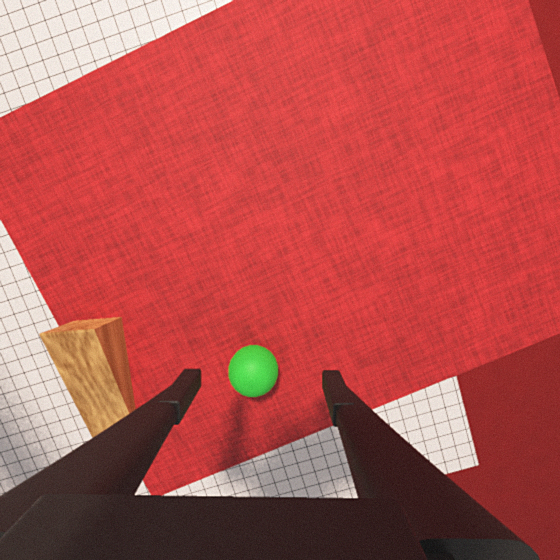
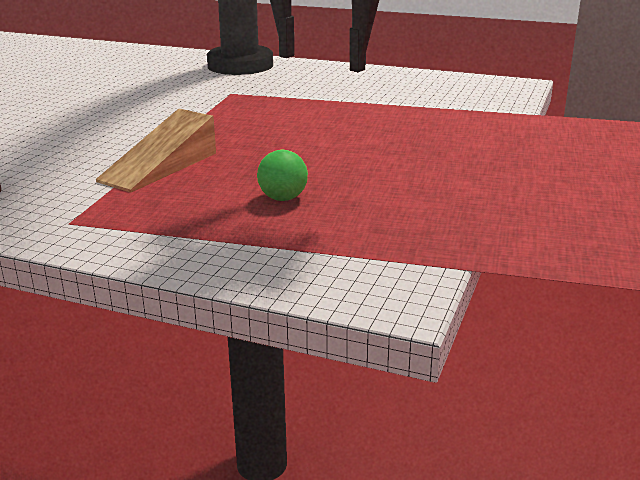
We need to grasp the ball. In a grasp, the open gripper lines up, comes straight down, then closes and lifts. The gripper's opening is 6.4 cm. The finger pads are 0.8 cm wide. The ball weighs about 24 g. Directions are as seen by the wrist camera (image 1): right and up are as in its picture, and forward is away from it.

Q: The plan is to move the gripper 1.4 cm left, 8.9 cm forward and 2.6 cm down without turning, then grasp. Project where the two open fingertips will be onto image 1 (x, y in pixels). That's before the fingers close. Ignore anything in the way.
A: (214, 372) and (290, 372)

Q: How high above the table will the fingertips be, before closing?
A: 2.6 cm

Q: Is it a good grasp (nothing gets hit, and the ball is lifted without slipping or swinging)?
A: Yes.

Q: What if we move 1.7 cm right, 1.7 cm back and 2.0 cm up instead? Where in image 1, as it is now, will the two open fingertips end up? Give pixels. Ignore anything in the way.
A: (227, 348) and (363, 349)

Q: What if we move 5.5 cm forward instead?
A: (222, 351) and (310, 352)

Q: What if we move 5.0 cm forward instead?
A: (221, 353) and (311, 354)

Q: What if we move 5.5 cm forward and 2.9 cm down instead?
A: (221, 392) and (310, 393)
